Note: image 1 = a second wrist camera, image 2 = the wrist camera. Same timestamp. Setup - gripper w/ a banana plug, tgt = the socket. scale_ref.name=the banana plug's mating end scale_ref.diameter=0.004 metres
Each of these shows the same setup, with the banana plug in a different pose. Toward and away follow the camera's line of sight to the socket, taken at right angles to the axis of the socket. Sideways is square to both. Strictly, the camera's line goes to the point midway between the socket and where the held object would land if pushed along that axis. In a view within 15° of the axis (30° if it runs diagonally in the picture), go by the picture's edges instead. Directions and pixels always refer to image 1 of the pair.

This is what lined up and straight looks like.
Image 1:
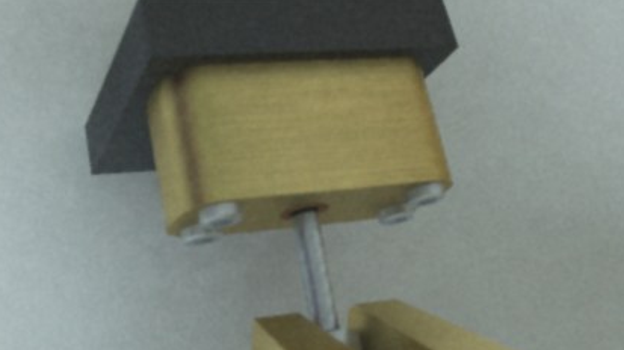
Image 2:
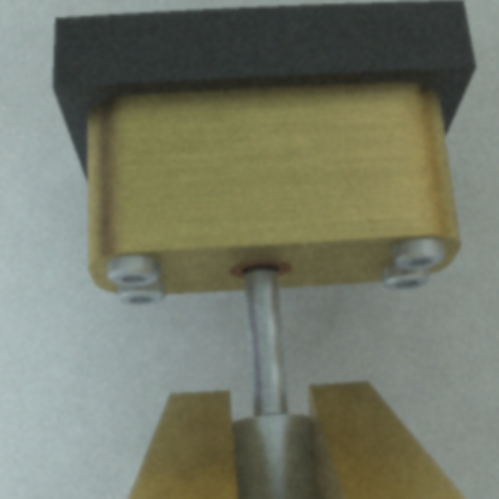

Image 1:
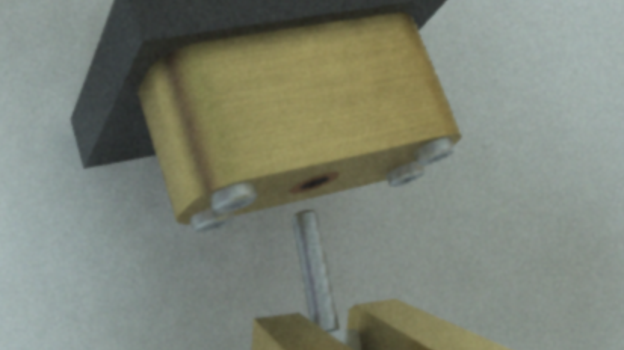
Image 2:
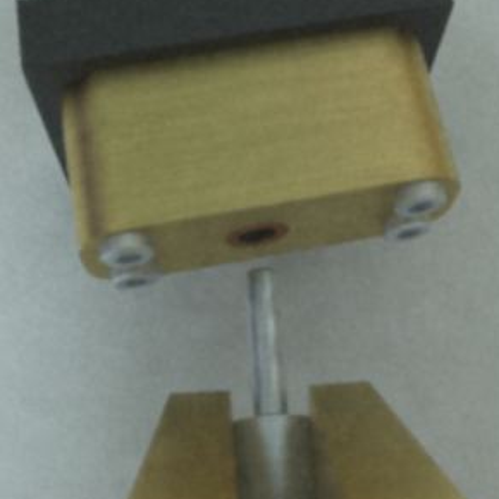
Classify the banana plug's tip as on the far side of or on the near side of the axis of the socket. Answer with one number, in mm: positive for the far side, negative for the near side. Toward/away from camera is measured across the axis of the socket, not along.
5

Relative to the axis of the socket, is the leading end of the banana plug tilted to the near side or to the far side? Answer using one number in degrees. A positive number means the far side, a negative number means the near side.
3

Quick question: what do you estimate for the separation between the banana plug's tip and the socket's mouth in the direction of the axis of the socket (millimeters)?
2 mm

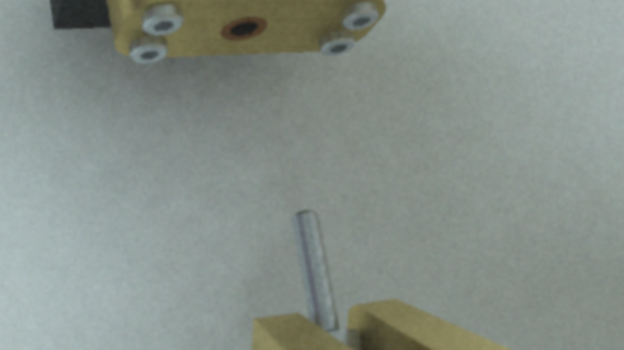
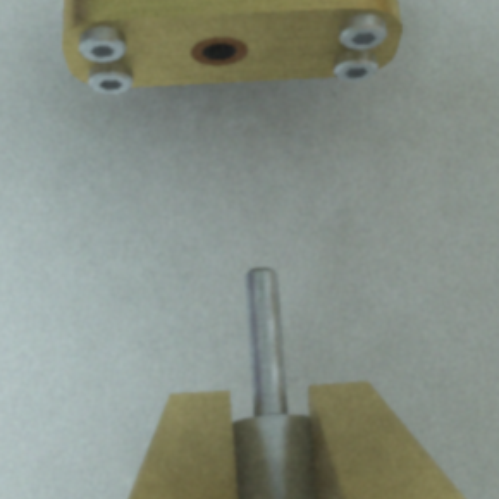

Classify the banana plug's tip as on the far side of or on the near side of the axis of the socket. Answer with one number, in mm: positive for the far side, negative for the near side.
2

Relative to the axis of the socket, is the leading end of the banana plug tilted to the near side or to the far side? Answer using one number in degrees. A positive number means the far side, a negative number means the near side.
0

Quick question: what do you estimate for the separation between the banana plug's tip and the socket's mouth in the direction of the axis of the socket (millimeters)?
30 mm

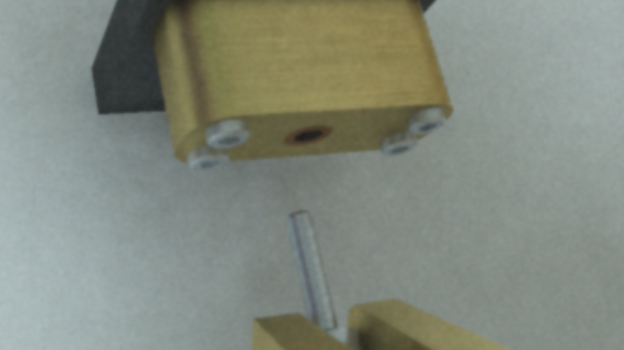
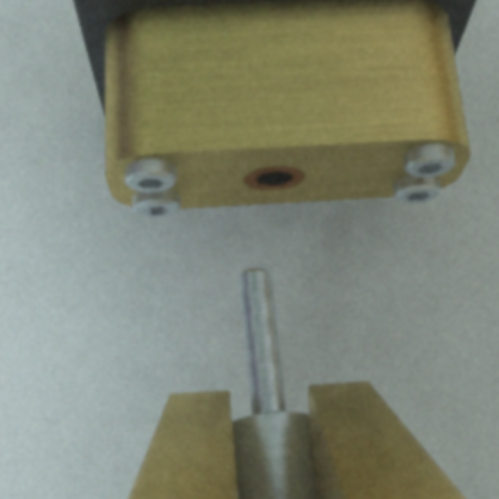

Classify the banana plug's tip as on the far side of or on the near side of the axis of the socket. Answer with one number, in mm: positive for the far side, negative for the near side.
1

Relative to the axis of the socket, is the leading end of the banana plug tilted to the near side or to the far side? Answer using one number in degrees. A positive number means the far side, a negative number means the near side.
1

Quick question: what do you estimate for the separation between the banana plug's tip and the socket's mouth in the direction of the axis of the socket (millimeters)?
11 mm

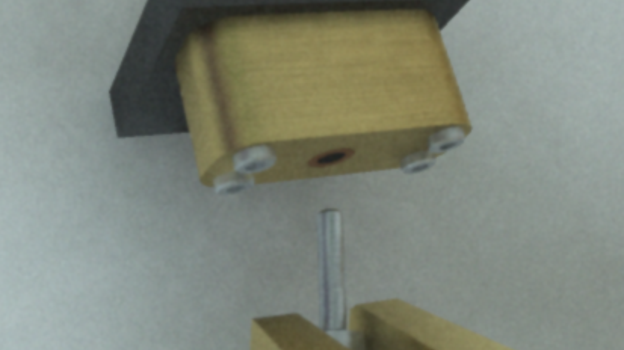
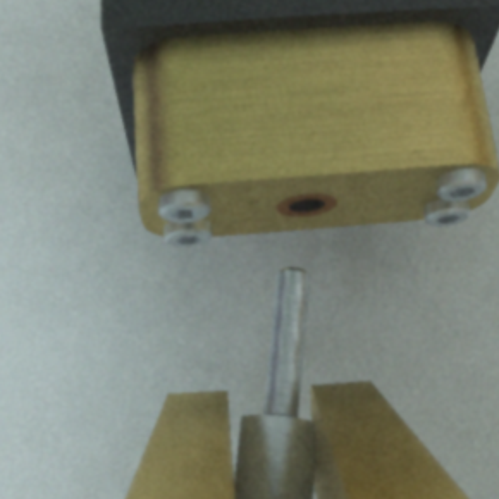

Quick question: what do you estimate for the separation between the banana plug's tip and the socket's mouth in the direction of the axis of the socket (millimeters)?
8 mm

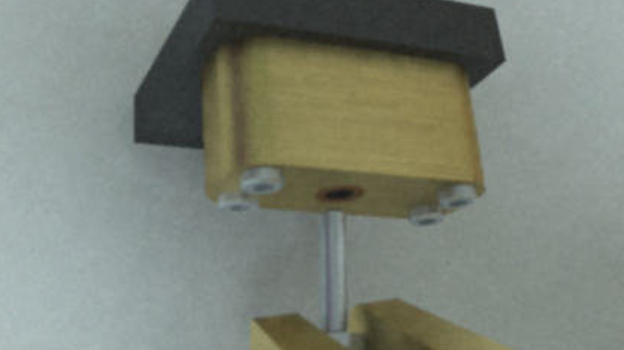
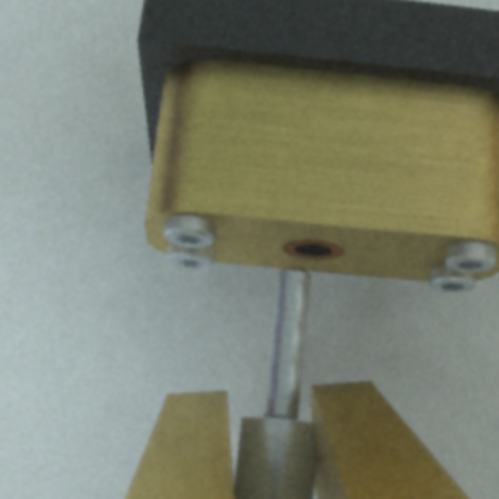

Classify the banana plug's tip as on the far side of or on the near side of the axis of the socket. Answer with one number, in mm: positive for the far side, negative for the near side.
-2

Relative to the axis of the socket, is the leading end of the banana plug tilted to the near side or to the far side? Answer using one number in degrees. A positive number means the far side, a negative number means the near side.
-3

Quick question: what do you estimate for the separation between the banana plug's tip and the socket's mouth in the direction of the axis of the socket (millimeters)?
3 mm
